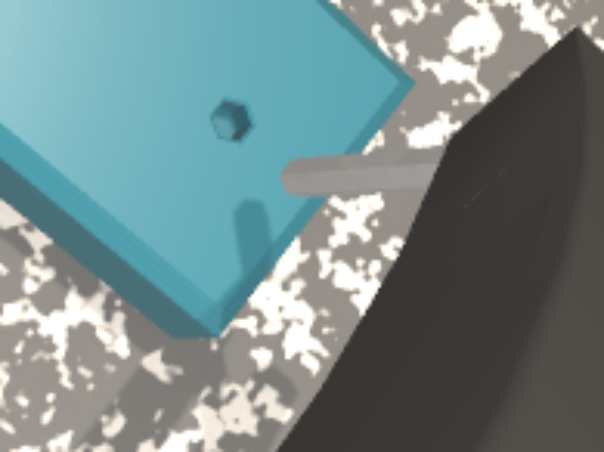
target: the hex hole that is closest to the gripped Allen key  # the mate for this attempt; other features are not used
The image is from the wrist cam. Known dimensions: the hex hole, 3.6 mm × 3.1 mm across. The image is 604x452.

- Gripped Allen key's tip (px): (296, 178)
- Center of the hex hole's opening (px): (233, 120)
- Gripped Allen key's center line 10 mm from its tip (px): (354, 174)
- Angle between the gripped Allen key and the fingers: 45°
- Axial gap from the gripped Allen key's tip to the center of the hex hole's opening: 1.00 cm
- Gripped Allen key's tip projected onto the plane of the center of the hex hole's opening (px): (253, 188)
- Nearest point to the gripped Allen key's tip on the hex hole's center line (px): (275, 105)
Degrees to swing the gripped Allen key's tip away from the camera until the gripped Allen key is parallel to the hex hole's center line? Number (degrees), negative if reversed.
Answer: 3
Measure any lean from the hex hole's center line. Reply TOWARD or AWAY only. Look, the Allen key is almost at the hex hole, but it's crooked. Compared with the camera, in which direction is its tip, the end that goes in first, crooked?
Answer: TOWARD
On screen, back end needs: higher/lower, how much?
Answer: Higher, 4°
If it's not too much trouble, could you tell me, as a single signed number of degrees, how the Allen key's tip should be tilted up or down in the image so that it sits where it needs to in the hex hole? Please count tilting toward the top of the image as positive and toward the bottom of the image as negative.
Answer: -4°
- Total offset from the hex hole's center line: 0.62 cm
